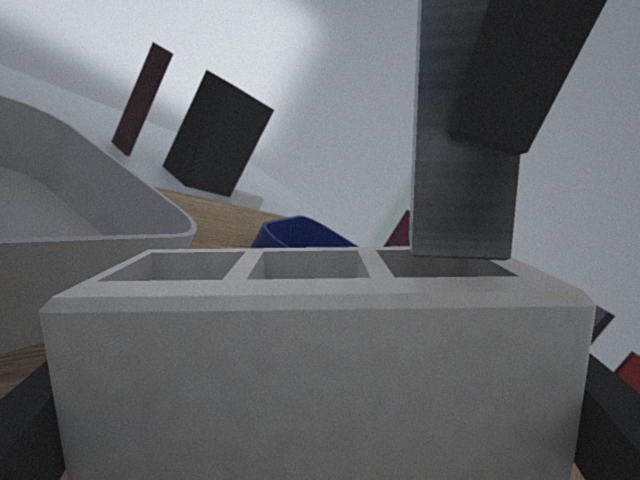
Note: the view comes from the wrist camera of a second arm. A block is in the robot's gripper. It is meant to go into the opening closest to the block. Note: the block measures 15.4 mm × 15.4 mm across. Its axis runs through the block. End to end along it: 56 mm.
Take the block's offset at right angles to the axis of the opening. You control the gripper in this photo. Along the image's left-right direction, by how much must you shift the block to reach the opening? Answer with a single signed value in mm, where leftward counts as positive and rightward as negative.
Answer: +3 mm
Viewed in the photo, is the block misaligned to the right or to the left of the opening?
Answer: Right
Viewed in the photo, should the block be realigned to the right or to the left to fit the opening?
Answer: Left
